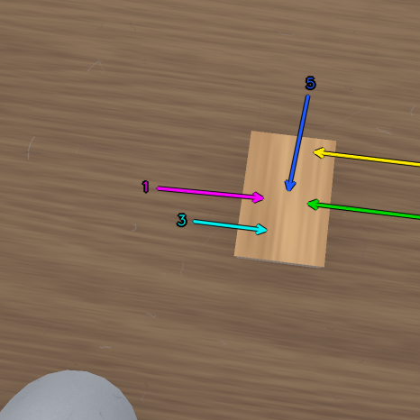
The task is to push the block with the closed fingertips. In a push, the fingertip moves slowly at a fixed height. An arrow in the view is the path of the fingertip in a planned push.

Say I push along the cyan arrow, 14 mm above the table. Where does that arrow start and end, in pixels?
From [194, 221] to [264, 230]

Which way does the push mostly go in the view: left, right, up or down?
right

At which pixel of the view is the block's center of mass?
[285, 201]

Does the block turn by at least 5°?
Yes
